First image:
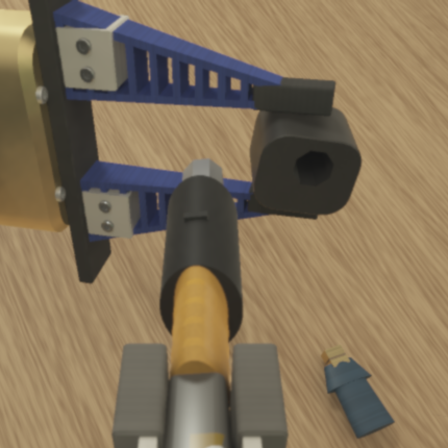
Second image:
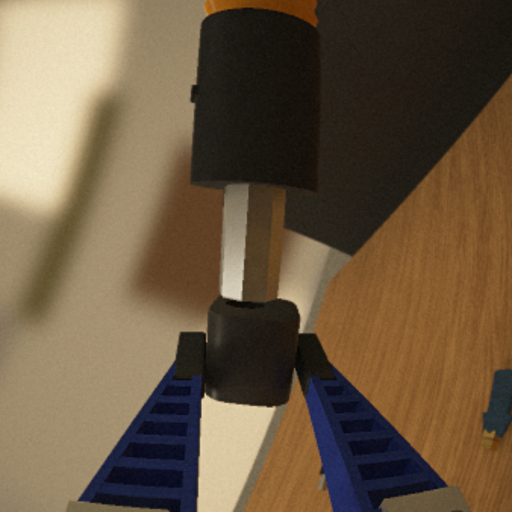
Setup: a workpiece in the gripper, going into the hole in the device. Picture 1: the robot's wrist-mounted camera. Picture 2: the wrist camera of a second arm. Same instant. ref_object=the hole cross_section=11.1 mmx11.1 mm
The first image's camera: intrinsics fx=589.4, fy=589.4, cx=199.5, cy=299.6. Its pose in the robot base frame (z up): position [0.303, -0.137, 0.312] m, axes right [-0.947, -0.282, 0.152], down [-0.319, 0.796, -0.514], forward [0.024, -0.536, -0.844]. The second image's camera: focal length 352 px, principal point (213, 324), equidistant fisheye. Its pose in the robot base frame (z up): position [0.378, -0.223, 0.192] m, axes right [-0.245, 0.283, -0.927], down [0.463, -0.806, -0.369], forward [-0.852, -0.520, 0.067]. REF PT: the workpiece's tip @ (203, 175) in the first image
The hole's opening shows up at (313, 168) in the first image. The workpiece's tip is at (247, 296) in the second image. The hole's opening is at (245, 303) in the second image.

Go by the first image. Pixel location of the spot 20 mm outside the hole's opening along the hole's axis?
(323, 206)

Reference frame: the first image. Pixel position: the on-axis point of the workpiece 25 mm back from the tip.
(202, 227)

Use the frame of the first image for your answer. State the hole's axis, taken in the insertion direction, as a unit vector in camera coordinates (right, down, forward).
[0.01, -0.67, 0.75]

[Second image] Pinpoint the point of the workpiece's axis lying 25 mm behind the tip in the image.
(256, 166)

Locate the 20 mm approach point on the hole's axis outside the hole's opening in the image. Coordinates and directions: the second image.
(250, 234)

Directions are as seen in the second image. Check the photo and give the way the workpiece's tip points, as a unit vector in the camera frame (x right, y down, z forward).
[-0.05, 0.96, 0.28]

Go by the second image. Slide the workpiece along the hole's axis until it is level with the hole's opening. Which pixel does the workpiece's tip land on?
(244, 338)

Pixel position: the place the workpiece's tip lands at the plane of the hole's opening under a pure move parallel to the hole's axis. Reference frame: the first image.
(203, 160)

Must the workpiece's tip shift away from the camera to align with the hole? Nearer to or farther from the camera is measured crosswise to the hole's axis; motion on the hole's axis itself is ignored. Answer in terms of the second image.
Yes

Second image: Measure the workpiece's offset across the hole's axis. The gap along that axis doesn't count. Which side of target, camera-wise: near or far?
Near.

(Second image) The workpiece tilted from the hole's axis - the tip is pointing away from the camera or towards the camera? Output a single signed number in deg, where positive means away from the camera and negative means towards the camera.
0
